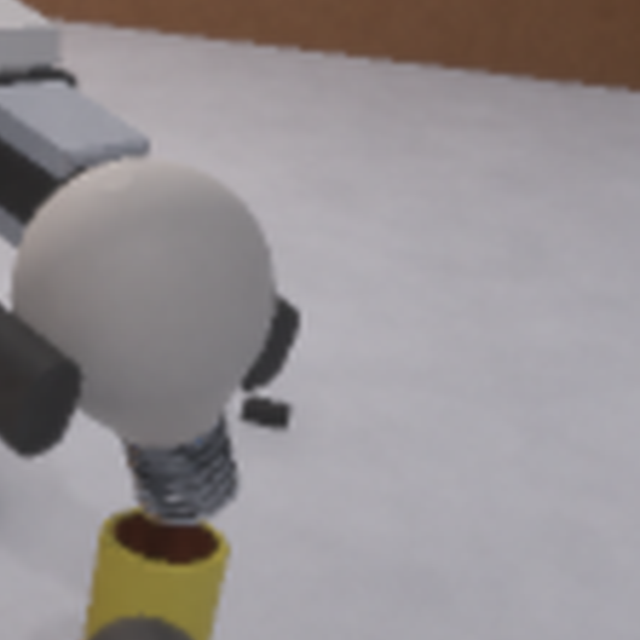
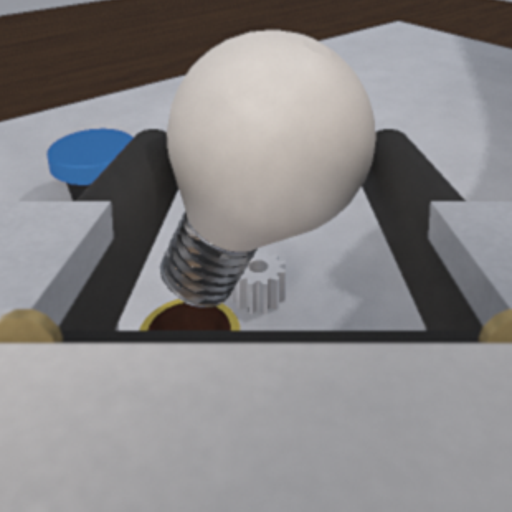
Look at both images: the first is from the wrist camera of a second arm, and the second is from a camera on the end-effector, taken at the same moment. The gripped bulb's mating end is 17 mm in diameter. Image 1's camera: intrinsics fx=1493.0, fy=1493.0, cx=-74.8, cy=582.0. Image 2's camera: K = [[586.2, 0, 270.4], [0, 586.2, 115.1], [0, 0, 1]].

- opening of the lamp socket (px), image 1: (165, 537)
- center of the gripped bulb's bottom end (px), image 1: (188, 493)
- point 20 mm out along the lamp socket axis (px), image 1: (185, 429)
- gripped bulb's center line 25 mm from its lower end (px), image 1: (159, 370)
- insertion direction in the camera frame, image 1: [-0.08, 0.86, 0.51]
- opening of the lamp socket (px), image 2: (189, 330)
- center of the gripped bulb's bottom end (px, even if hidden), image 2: (196, 277)
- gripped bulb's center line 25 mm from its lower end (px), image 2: (241, 190)
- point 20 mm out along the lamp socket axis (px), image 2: (183, 253)
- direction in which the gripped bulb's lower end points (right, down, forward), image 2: [-0.41, 0.80, 0.44]
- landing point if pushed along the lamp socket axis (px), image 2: (198, 316)
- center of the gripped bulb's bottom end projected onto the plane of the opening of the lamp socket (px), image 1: (177, 550)
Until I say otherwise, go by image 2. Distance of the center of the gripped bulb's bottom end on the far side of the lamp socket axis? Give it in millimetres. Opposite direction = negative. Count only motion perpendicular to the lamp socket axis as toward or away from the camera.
3.9
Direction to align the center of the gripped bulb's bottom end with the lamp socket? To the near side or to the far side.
near side
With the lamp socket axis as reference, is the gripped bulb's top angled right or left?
right
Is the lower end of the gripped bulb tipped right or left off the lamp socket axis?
left
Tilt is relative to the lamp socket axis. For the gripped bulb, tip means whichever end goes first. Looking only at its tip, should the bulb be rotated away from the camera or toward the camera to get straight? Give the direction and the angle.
Toward the camera, 9.1°
